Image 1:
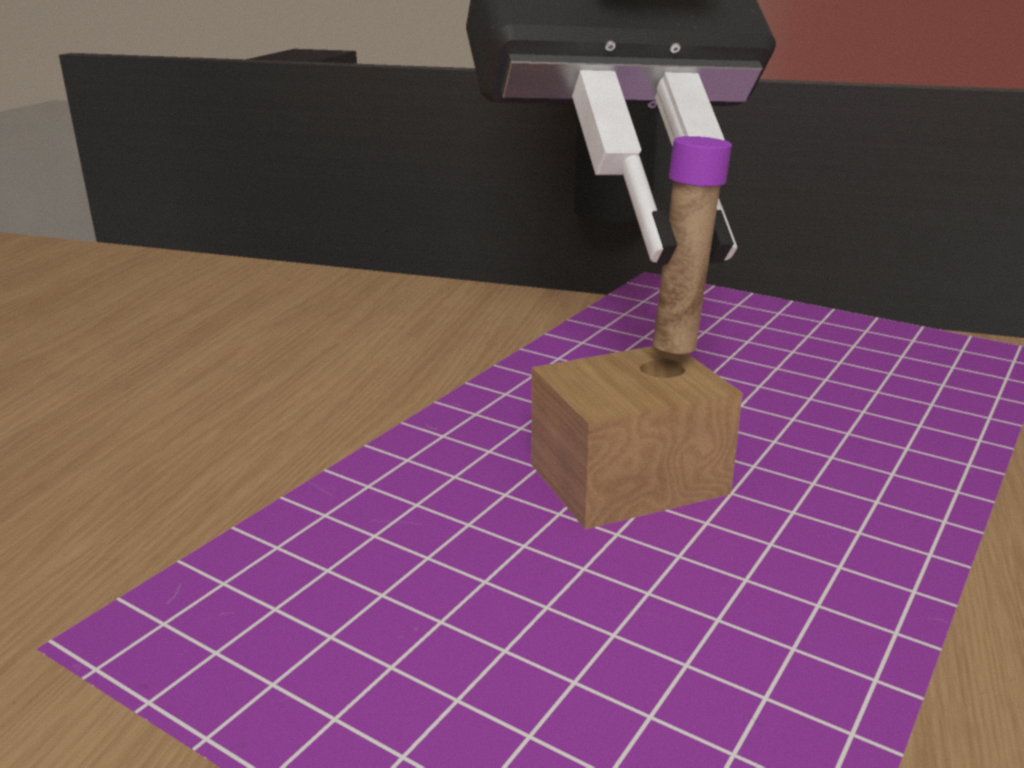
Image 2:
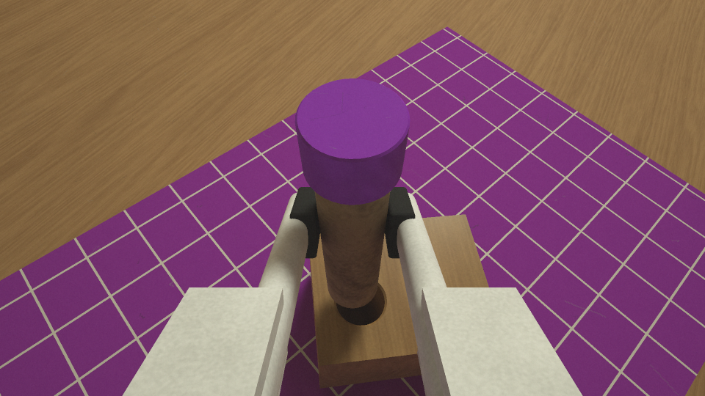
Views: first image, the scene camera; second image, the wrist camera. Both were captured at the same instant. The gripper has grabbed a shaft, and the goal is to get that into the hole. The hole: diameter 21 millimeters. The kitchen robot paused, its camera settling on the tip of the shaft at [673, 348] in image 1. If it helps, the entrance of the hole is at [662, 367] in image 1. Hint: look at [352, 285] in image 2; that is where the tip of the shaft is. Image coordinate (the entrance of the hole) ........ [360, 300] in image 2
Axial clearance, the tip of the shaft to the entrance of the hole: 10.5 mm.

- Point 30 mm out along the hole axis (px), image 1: [666, 309]
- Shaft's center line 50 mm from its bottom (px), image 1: [687, 246]
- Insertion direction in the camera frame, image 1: [0.00, 0.90, 0.43]
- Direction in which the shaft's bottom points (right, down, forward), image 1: [-0.05, 0.90, 0.43]
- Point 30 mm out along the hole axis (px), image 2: [366, 272]
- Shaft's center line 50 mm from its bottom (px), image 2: [352, 224]
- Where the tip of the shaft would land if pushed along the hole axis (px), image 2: [351, 294]
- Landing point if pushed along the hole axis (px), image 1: [672, 368]

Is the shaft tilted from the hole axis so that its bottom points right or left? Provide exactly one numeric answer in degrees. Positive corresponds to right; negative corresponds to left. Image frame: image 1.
-3.3

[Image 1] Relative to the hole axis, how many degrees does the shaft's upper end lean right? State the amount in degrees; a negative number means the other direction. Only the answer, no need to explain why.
+3.3

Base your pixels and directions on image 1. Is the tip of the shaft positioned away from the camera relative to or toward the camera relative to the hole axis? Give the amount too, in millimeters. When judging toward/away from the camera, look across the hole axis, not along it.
0 mm

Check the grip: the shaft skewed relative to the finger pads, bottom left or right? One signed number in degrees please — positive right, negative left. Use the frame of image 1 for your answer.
0.0

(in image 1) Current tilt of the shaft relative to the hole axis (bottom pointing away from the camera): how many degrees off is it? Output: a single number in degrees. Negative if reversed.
-1.1

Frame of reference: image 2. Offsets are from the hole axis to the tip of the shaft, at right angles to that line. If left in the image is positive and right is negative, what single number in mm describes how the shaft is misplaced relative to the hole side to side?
+4 mm

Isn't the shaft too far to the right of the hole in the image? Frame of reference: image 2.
No

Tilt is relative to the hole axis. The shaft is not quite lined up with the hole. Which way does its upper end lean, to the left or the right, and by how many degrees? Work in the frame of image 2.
To the left, 3.4°

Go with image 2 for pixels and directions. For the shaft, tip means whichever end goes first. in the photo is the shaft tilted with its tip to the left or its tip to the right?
right
